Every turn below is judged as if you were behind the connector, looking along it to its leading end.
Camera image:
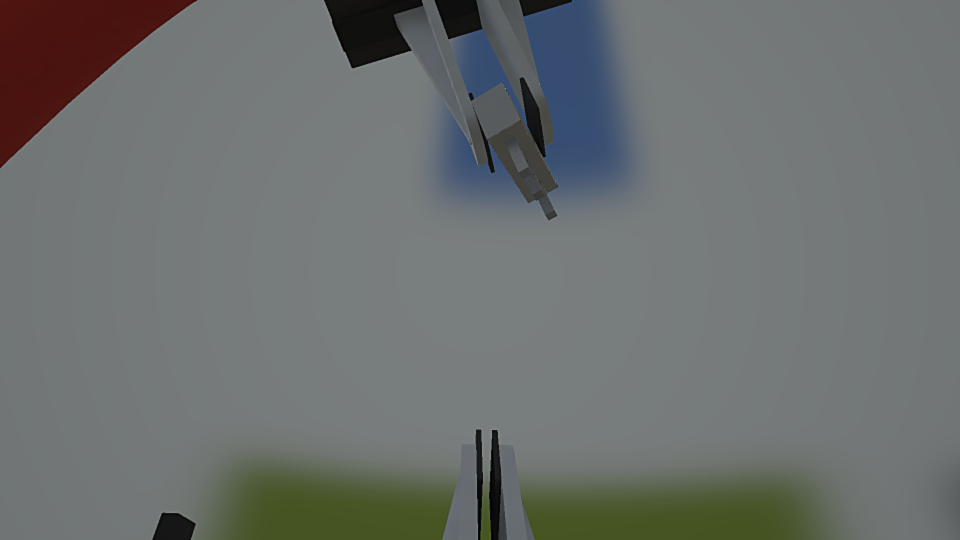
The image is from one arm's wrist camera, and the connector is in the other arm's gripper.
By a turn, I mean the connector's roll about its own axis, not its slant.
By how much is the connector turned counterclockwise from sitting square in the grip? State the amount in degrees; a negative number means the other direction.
-15.8
